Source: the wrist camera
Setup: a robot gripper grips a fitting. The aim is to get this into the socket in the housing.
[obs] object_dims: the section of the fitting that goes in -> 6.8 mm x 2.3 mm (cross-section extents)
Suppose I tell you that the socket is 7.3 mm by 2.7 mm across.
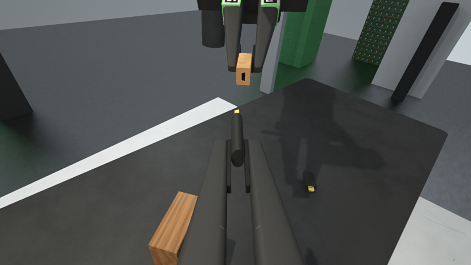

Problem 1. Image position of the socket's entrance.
(243, 76)
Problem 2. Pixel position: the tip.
(236, 113)
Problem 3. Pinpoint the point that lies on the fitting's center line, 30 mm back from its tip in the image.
(237, 158)
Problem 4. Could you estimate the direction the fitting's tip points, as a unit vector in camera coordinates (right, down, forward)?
[-0.02, -0.75, 0.67]
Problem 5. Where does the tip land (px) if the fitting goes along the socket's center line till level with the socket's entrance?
(243, 70)
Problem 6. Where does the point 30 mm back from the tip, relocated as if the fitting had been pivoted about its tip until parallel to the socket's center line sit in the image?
(230, 154)
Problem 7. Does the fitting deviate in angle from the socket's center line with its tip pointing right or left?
Left
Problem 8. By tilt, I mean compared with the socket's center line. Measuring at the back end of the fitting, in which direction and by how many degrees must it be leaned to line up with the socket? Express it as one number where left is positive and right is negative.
+7°
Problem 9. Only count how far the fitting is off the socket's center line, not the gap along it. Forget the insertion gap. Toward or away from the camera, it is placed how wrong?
Too much toward the camera
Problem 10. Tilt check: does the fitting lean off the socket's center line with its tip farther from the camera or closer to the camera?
Closer
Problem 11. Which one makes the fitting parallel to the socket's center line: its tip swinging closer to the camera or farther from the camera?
Farther
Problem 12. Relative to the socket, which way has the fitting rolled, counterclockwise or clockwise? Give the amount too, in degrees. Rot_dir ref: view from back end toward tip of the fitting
Hard to tell from this view: probably between 13° clockwise and 16° counterclockwise. A closer look or another angle would help.
